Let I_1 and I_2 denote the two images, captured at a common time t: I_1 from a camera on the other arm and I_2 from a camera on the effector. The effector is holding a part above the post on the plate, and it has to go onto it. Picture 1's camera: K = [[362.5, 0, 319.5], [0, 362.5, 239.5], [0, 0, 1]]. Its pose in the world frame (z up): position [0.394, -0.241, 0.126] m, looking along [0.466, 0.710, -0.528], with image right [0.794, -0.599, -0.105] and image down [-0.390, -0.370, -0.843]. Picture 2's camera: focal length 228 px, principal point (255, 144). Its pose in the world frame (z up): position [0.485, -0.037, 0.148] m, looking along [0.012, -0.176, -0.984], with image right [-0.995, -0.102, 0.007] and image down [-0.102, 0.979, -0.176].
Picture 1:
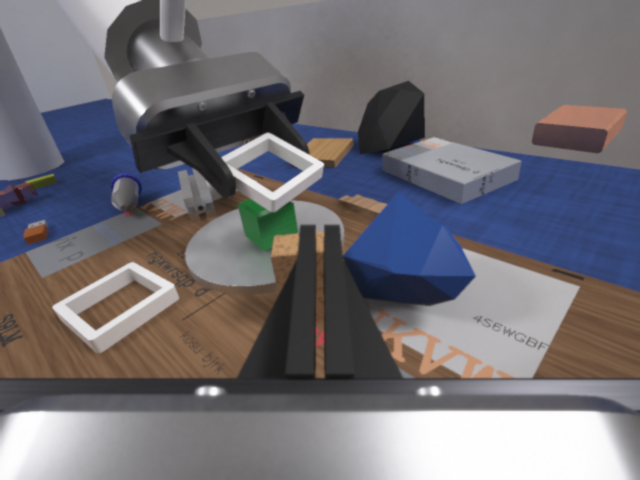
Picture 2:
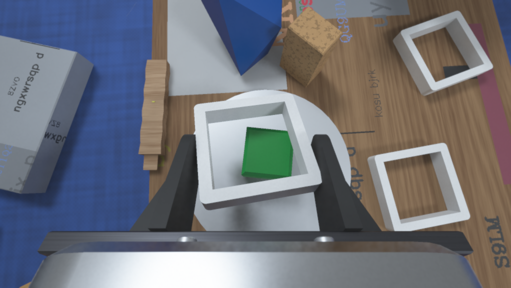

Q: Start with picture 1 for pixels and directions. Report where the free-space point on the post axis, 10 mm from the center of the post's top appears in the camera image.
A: (261, 186)
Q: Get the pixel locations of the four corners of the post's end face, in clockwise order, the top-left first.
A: (240, 202), (270, 190), (289, 200), (257, 213)
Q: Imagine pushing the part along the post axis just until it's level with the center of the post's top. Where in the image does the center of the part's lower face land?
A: (274, 195)
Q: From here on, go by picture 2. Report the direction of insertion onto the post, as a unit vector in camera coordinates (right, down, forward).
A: [-0.01, 0.18, 0.98]
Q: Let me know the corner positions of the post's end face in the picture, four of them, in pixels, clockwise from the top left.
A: (249, 129), (291, 133), (288, 176), (245, 171)
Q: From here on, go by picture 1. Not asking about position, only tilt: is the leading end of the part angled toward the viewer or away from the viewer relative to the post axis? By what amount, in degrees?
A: Away, 18.4°
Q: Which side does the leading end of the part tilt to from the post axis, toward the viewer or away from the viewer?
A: Away
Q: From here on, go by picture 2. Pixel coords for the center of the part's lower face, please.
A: (252, 151)
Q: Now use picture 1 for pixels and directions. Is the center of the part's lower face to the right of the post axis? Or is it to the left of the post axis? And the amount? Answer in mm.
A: Right, 6.3 mm
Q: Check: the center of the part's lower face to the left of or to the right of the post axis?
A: Right
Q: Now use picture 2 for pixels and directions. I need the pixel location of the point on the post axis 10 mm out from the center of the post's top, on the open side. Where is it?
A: (270, 149)
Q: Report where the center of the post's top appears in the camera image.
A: (268, 152)
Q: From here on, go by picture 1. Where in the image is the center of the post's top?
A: (264, 201)
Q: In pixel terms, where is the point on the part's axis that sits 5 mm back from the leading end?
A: (270, 169)
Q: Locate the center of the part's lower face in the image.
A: (270, 175)
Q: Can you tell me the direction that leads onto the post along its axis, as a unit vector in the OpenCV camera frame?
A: [0.10, 0.84, 0.53]
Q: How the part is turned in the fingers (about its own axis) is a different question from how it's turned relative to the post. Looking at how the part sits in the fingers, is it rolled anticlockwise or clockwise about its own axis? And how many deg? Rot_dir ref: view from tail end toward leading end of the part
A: Anticlockwise, 10.6°
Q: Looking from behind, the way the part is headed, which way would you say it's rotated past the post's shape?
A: Counterclockwise.
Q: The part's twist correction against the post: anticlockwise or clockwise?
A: The twist correction is clockwise.
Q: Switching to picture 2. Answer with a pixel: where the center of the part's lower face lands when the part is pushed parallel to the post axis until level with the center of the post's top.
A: (252, 154)
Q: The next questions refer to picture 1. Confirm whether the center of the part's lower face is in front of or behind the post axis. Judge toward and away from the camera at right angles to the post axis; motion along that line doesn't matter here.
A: Behind
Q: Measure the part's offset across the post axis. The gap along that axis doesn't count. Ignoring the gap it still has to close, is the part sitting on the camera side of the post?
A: No
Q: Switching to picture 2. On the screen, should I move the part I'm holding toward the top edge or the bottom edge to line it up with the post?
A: top
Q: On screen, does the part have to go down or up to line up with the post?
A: Up
